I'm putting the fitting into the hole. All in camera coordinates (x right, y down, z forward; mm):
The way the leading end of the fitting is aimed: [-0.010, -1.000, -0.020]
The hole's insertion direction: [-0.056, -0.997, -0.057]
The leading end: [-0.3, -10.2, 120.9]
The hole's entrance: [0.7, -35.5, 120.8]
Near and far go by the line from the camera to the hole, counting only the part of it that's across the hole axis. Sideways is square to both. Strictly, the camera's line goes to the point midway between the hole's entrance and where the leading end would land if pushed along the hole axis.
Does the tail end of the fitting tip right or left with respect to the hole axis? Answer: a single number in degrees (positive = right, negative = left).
-3

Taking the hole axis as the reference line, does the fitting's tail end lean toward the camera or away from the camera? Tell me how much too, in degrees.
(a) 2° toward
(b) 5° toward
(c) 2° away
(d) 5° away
a

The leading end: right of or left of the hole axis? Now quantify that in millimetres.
Left, 2.3 mm

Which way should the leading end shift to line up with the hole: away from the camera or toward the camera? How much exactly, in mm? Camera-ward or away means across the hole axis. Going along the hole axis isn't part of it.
Away, 1.3 mm
